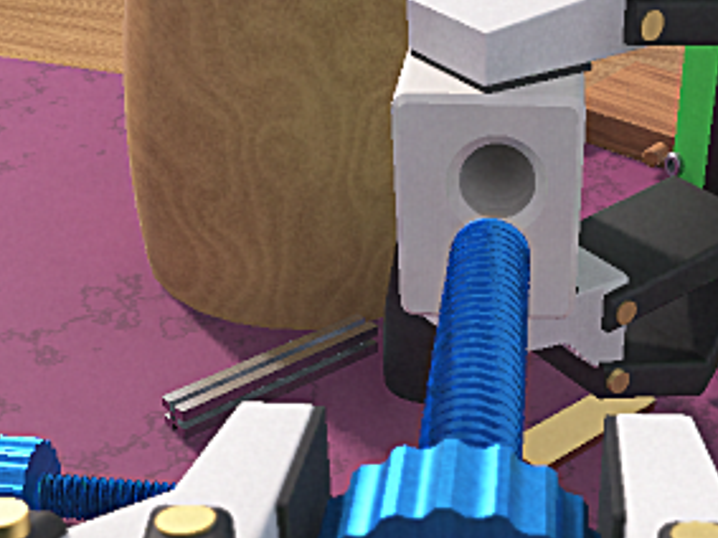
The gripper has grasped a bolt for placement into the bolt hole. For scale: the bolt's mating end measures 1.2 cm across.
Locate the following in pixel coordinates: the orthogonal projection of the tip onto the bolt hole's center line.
(489, 255)

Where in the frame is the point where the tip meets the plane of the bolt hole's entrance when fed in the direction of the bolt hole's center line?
(496, 187)

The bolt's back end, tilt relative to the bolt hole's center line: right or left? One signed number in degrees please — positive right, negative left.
0

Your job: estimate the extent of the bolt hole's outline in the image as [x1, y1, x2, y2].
[458, 148, 535, 223]

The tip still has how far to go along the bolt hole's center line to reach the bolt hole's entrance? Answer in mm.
24 mm

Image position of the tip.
(489, 255)

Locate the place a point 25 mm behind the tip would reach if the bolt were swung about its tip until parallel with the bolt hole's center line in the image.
(481, 342)

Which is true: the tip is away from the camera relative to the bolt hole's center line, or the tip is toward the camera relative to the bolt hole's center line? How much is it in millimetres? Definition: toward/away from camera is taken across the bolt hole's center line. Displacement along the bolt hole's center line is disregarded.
0 mm

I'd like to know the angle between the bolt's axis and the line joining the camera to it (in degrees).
26

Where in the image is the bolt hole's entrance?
(496, 186)

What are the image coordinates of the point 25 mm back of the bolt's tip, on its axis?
(481, 342)
